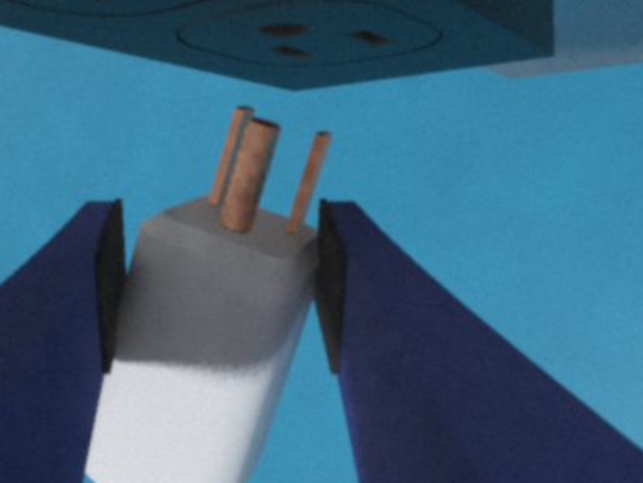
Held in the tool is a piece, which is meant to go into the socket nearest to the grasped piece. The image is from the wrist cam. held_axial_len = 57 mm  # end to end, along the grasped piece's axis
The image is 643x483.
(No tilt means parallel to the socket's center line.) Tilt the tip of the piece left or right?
Left

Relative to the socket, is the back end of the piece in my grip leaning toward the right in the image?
No

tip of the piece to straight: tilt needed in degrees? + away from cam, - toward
+13°

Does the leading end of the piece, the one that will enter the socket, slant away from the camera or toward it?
toward

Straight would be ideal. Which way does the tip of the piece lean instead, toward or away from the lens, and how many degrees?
Toward the lens, 13°

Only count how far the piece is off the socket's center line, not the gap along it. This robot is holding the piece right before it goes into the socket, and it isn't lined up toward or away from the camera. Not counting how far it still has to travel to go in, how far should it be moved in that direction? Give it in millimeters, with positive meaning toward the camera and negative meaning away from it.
+5.8 mm

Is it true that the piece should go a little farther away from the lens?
No

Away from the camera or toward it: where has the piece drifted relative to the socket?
Away from it

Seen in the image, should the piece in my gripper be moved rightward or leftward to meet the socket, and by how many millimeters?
Rightward, 4.6 mm

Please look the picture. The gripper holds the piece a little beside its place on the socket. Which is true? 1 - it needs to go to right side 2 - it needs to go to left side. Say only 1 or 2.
1
